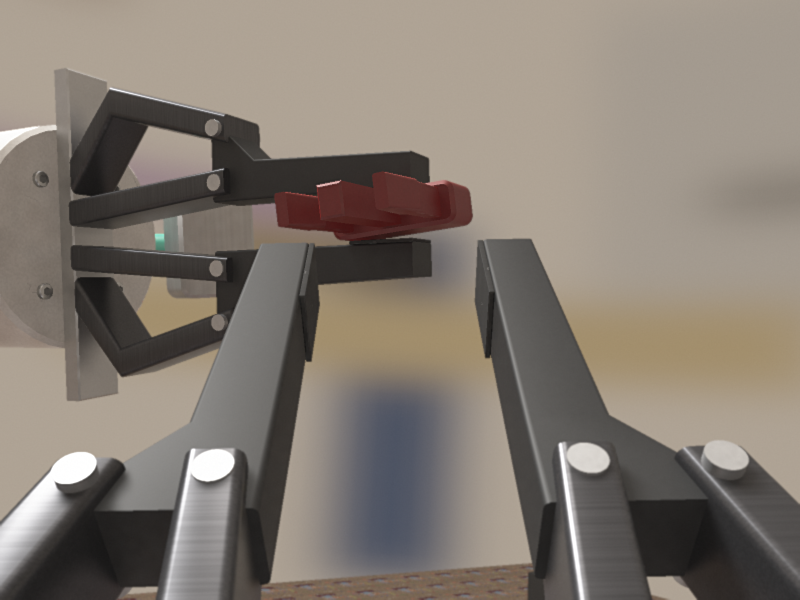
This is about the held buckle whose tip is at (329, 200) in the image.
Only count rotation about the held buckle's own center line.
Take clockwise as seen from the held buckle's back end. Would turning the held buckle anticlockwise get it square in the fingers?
Yes

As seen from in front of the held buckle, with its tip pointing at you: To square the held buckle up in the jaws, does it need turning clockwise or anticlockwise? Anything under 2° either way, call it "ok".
Clockwise

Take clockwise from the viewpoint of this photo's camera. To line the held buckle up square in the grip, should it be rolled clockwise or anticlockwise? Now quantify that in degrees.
Clockwise, 6°
